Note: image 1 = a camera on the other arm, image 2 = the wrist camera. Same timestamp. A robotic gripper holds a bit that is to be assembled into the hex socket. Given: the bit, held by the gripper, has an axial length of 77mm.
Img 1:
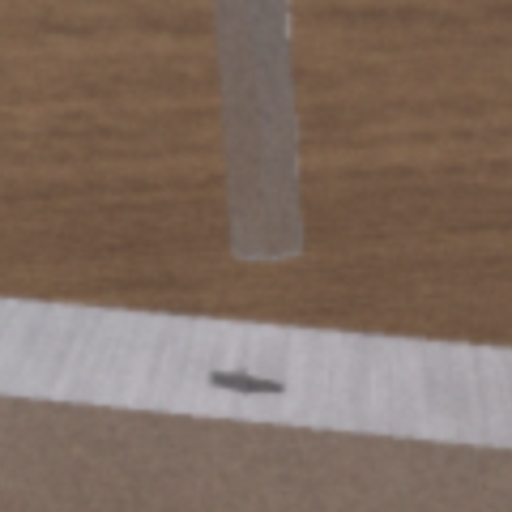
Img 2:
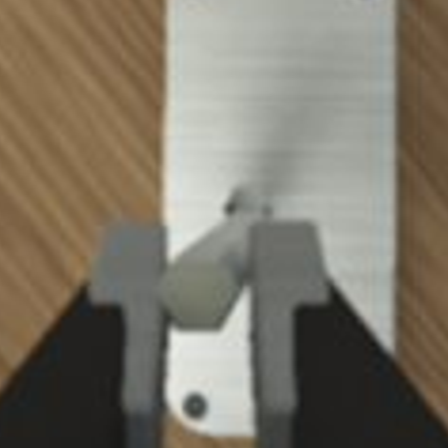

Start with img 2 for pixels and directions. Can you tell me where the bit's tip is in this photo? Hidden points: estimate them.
x=248, y=233
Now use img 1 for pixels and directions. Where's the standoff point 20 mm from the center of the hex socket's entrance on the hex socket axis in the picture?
x=262, y=205
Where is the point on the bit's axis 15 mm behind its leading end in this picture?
x=259, y=118
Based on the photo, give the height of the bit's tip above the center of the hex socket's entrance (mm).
15
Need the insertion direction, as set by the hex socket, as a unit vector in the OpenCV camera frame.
[-0.06, 0.98, 0.20]
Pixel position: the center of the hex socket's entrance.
x=246, y=381
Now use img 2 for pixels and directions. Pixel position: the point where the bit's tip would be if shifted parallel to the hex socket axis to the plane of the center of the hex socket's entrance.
x=249, y=215
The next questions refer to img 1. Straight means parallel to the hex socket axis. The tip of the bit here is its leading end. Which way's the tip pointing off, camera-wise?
Away from the camera.
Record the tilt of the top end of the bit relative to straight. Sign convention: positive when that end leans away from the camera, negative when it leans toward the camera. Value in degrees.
-3°
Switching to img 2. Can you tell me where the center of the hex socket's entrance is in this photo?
x=248, y=210
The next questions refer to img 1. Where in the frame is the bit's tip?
x=267, y=251
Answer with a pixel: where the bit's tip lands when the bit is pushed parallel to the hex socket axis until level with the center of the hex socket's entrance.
x=256, y=382
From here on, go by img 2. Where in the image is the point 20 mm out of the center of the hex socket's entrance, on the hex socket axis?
x=248, y=234
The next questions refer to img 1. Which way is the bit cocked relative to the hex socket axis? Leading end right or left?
right
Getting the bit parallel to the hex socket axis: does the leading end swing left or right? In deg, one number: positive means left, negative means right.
+8
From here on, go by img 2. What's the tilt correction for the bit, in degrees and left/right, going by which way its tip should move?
3° left
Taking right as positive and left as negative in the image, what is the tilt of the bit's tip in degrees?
3°
